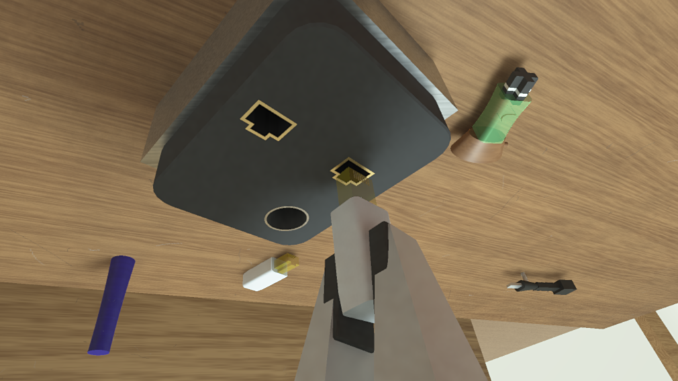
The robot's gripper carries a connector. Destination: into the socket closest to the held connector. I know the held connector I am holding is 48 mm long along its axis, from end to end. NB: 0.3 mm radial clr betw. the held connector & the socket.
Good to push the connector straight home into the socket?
No. Roll the connector 3 deg clockwise, as seen from its back end. Then slide it straight in.
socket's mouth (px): (352, 172)
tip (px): (353, 178)
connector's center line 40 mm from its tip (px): (370, 283)
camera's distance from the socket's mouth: 13.1 cm
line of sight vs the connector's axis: 49 deg
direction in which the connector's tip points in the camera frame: [-0.10, -0.77, 0.64]
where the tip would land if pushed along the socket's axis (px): (352, 171)
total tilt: 2 deg
